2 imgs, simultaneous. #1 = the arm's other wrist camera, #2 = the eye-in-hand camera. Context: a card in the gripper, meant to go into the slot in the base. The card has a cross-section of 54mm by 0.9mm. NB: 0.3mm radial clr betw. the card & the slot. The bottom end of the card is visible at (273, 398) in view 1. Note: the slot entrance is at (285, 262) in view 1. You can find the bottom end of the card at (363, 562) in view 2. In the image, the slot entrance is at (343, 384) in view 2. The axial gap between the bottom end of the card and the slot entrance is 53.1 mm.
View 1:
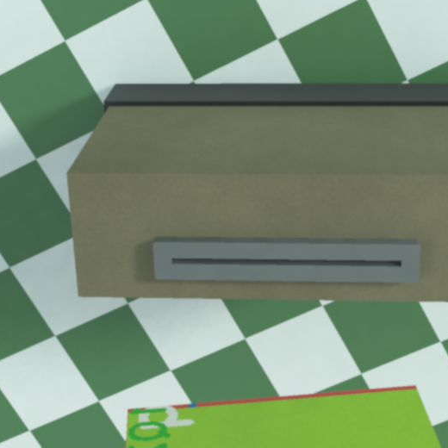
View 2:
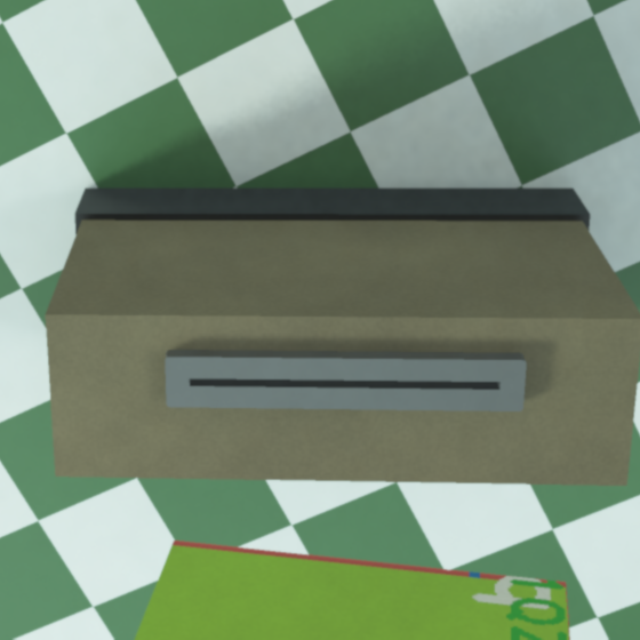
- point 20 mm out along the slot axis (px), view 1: (281, 306)
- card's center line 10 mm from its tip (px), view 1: (279, 432)
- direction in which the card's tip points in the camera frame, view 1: [-0.09, -0.33, 0.94]
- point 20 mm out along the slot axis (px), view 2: (349, 441)
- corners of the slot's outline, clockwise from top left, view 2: (193, 378), (495, 381), (495, 389), (194, 386)
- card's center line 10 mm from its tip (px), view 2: (356, 606)
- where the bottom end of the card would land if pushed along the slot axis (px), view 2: (343, 383)
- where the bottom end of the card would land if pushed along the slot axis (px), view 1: (285, 262)
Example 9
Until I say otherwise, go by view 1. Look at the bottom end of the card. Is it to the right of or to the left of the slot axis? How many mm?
0.1 mm left
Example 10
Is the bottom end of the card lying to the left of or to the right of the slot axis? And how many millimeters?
0.1 mm left
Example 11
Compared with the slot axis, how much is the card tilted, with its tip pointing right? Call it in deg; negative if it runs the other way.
-9
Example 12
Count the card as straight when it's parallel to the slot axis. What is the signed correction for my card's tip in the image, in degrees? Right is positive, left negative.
9°
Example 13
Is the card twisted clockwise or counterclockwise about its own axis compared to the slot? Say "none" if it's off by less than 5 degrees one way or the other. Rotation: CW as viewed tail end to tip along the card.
none
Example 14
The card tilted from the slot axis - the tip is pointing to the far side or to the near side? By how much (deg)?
1 degree to the far side
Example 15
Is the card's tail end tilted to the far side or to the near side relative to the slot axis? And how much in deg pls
1 degree to the near side
